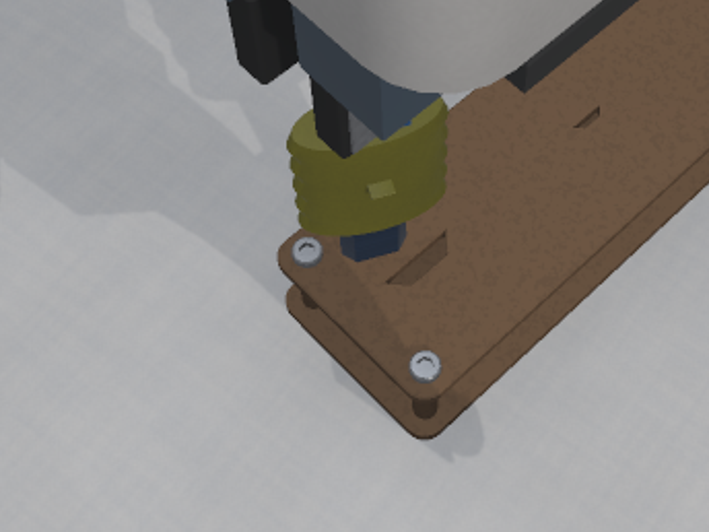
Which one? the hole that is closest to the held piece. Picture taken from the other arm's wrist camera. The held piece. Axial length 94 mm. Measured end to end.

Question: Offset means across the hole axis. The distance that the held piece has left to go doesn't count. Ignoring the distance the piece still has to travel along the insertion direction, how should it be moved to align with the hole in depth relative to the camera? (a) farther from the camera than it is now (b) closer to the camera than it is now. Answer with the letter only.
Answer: b
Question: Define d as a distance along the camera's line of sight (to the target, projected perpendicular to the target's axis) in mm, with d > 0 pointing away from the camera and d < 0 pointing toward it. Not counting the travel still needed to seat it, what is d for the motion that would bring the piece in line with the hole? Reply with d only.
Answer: -1.8
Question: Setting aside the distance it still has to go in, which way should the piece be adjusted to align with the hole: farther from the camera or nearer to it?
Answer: Nearer
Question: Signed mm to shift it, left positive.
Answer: -8.8 mm
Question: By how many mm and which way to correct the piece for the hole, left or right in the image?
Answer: 8.8 mm right
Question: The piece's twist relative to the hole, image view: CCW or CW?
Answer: CW
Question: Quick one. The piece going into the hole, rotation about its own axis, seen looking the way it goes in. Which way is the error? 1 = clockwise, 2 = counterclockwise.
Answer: 1
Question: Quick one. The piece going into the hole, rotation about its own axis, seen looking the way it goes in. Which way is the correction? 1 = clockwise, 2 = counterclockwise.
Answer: 2
